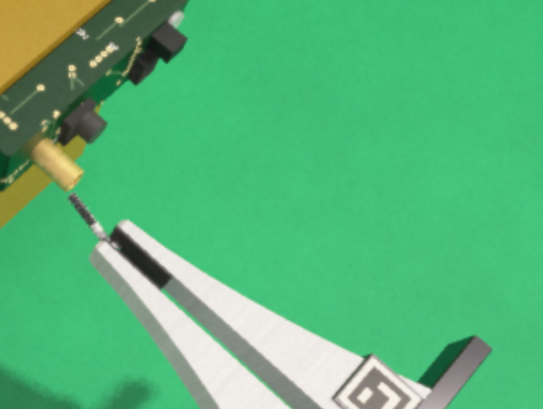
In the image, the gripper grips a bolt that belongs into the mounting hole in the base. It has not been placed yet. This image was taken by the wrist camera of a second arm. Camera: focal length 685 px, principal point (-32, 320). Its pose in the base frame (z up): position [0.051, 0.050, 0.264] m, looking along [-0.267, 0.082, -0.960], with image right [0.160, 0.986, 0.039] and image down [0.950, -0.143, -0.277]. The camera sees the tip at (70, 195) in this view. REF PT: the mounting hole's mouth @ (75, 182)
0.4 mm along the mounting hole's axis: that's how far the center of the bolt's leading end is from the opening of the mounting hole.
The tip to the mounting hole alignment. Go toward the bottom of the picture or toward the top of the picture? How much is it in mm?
Up, 3.4 mm
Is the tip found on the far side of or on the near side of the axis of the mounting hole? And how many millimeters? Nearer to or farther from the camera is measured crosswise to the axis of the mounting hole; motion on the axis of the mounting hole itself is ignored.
Unclear from this view: somewhere between 5.0 mm to the far side and 15.0 mm to the far side. A closer look or another angle would help.
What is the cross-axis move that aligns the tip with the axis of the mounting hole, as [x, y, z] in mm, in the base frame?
[0.0, 0.0, 7.5]
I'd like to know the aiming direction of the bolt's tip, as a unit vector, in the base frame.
[-0.89, -0.45, 0.06]
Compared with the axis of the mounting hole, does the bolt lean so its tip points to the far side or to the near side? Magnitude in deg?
Hard to tell from this view: somewhere between 12.0° to the near side and 26.0° to the far side. I'd look again from closer, or from another side.
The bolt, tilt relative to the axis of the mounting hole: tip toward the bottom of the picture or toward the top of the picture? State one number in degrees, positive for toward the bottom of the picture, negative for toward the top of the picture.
-9.5
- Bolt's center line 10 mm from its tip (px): (92, 223)
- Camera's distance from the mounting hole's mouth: 19.2 cm
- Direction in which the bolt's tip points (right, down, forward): [-0.58, -0.80, 0.14]
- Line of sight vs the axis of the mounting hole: 78.8°
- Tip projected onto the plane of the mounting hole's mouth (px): (69, 194)
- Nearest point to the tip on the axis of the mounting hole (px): (76, 182)
